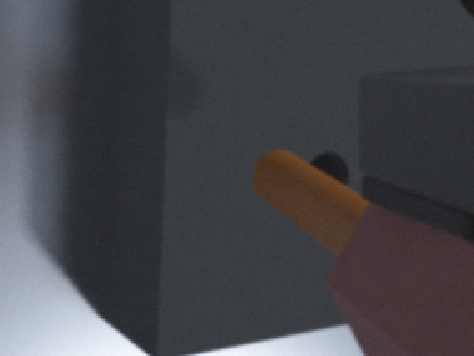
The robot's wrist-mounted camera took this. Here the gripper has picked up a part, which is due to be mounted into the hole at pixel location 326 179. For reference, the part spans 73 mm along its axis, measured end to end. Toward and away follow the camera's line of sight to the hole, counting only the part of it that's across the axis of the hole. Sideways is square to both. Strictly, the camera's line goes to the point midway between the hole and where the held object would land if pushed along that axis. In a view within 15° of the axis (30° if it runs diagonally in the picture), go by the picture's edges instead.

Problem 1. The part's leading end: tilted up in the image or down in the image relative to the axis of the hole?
Up
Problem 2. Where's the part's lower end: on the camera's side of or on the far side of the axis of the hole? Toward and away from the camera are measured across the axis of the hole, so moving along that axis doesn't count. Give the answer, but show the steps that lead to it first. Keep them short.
Leading end at (276, 175), hole at (326, 179)
Gap along the axis ≈ 15.0 mm
Pushed straight in, it lands at (227, 156)
Its miss has a component of 100.3 px towards the camera
Scale that way ≈ 5.53 px/mm
Offset = 100.3 / 5.53 = 18.1 mm
=> Camera's side
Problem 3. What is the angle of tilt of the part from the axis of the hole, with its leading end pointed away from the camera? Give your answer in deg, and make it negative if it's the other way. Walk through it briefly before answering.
If it were straight, the part would be seen about 32° from end-on
It's seen about 23° from end-on
Its tail end leans 32 - 23 = 9° towards the camera, so its leading end points away from the camera
=> 9
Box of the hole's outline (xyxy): [303, 152, 348, 206]
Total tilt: 11 degrees
